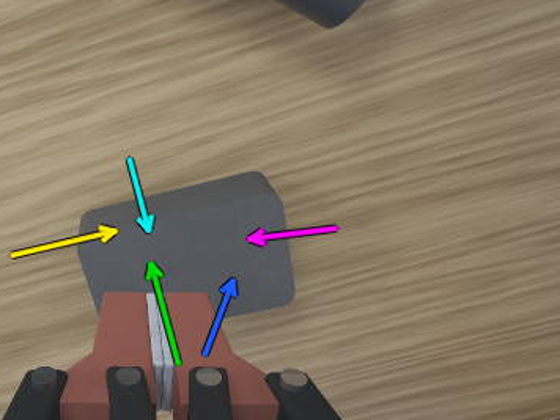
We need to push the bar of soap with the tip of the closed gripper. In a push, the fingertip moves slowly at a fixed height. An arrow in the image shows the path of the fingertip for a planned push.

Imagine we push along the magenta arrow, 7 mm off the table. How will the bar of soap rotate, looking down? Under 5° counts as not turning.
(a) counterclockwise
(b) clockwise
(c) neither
c
